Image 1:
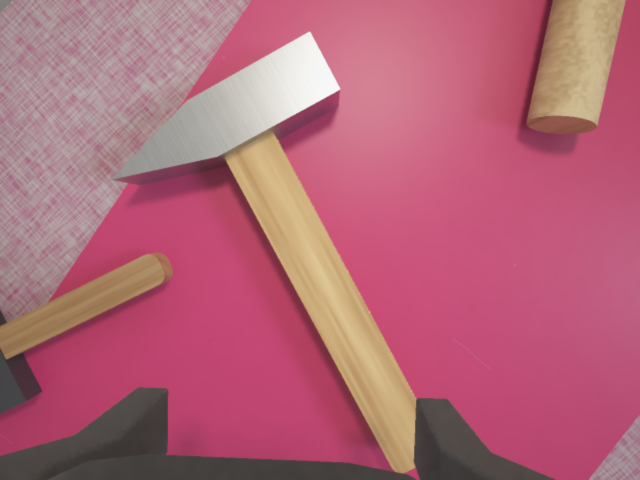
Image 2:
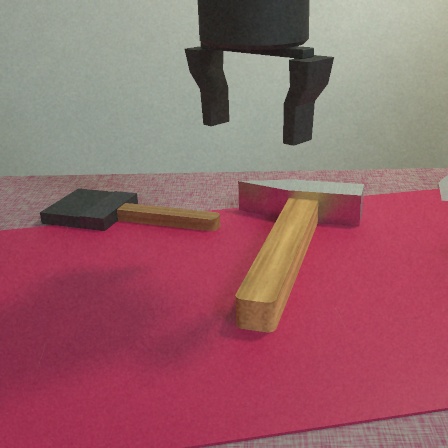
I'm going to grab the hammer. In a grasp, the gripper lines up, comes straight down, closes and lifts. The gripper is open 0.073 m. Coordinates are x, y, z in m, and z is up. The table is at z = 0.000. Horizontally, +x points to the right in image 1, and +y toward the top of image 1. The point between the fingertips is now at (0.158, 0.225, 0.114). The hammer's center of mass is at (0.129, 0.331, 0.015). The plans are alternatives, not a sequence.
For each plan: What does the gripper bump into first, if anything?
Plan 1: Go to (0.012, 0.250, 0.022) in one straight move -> Nothing
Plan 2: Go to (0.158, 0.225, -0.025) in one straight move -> The hammer
